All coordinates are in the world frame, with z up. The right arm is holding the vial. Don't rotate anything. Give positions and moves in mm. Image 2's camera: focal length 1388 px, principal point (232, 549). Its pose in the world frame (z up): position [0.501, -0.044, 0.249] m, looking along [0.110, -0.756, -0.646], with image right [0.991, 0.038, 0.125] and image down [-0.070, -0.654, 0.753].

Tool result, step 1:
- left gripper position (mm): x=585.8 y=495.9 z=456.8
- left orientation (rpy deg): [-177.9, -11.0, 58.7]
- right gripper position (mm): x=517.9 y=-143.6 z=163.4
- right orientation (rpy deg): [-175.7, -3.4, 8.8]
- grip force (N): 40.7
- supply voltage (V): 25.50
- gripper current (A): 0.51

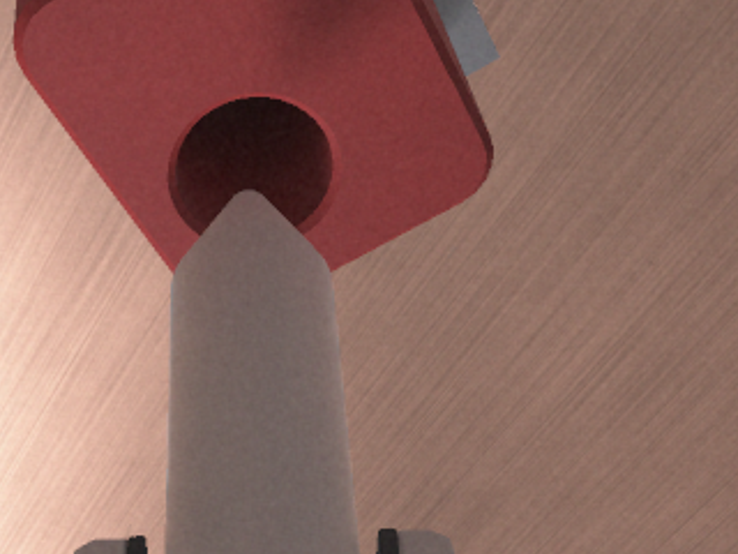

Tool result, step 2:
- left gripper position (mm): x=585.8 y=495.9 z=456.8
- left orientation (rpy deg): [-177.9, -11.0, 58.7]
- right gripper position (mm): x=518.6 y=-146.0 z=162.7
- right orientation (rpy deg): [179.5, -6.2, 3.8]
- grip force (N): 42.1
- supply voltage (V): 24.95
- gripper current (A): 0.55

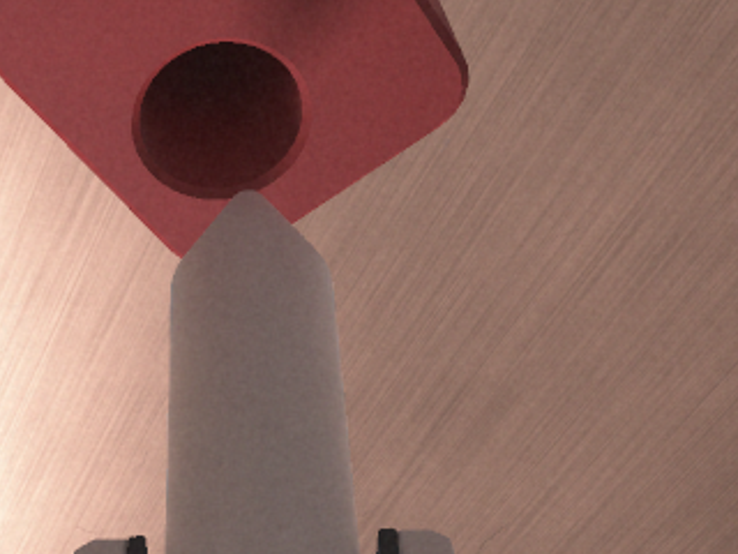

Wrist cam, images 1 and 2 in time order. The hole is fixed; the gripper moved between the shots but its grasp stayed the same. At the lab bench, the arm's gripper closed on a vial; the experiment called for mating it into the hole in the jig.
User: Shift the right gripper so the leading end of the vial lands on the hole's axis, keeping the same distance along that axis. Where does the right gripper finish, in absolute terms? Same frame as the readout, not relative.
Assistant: x=516.7 y=-141.7 z=162.7
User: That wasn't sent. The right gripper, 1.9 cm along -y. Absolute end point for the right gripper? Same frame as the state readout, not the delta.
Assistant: x=518.6 y=-165.0 z=162.7
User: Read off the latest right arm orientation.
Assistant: [179.5, -6.2, 3.8]
